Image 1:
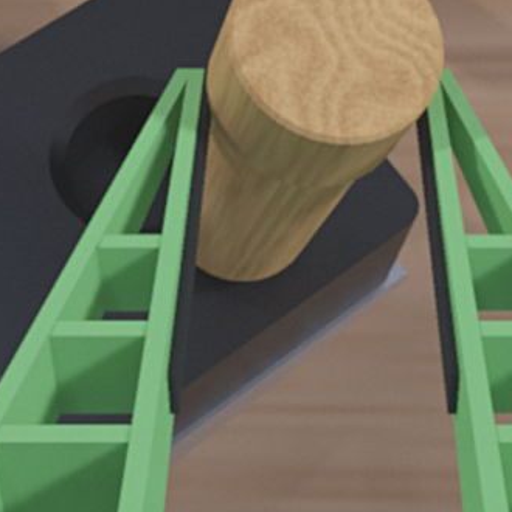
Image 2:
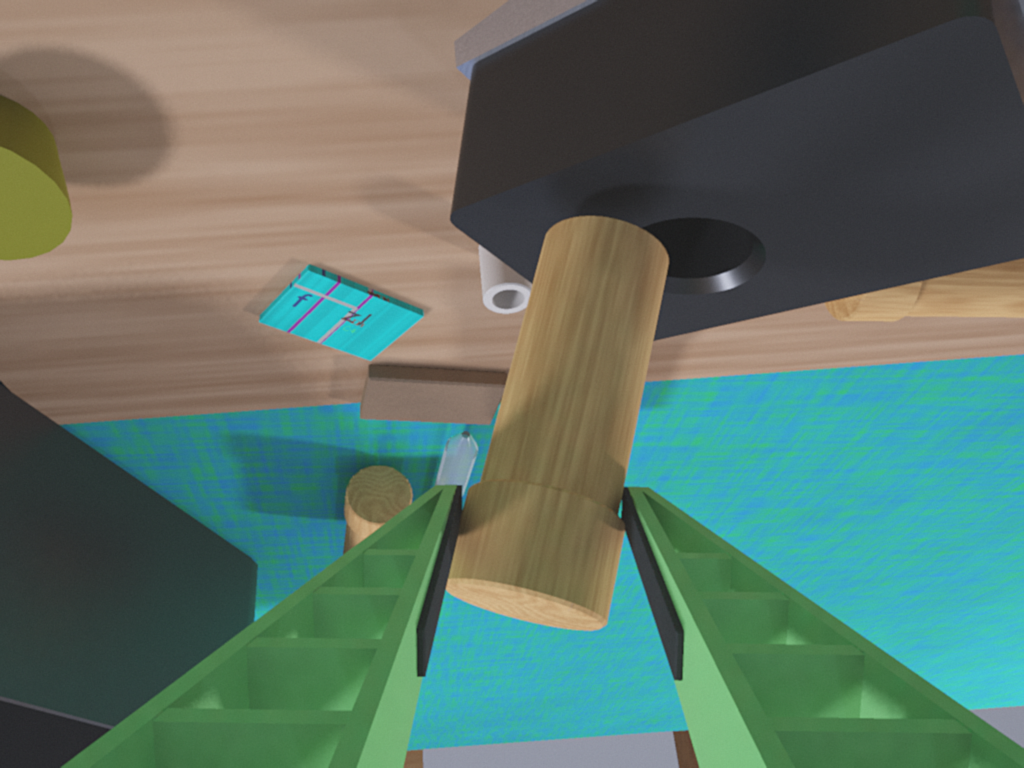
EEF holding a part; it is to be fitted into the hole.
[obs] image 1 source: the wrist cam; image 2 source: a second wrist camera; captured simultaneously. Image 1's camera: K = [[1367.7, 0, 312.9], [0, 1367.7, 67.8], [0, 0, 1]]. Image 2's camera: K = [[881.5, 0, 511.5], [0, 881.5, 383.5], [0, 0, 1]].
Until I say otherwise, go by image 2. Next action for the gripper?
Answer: Tilt the part's rear end 8 degrees right, pivoting on its tip. Move the part 13.0 mm right and 11.2 mm farther from the camera. Then guide it straight in.
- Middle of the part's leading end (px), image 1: x=240, y=210
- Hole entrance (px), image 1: x=136, y=154
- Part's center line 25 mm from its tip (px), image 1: x=278, y=142
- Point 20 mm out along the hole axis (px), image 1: x=131, y=95
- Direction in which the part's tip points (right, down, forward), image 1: [-0.22, 0.40, 0.89]
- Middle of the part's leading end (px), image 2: x=605, y=254
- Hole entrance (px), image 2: x=690, y=258
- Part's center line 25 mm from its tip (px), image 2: x=570, y=405
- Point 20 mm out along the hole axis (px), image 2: x=687, y=371
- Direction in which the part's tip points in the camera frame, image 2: [0.24, -0.89, 0.38]
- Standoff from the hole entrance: 6.3 mm
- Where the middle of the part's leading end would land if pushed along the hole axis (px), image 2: x=608, y=218
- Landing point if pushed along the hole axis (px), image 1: x=238, y=225
